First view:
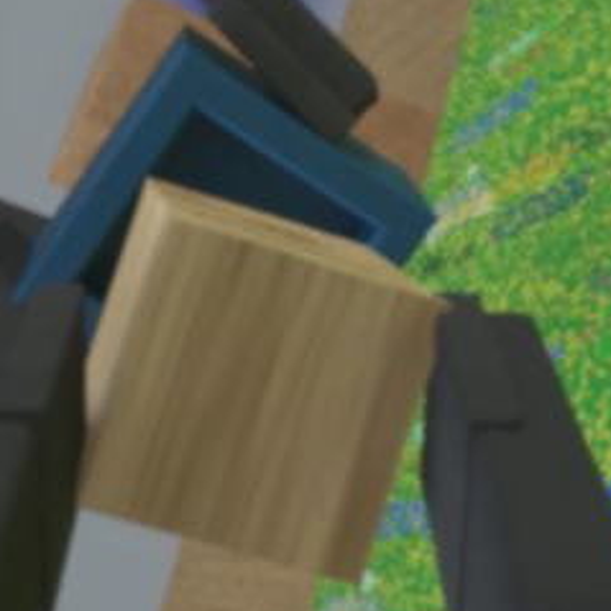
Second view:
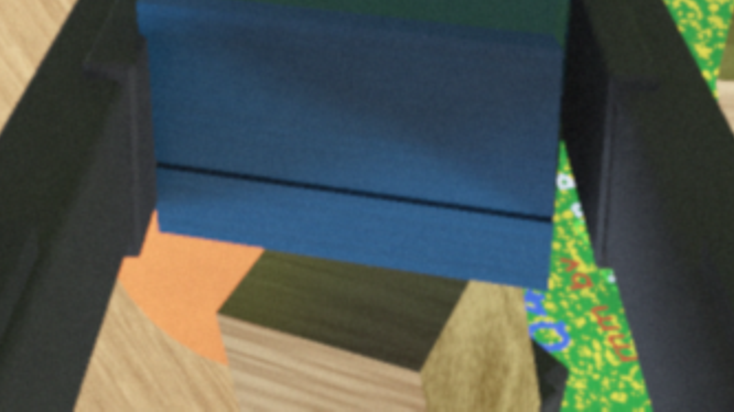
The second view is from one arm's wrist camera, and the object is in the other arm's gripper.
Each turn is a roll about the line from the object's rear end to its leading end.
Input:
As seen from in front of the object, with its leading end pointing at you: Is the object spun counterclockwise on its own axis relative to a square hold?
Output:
Yes
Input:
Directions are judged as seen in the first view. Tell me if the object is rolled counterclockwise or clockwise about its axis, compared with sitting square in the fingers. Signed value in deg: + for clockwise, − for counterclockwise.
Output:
17
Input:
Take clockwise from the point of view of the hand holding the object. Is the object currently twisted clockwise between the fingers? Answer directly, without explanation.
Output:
Yes
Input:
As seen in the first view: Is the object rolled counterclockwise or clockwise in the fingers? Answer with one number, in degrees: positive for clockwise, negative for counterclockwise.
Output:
17
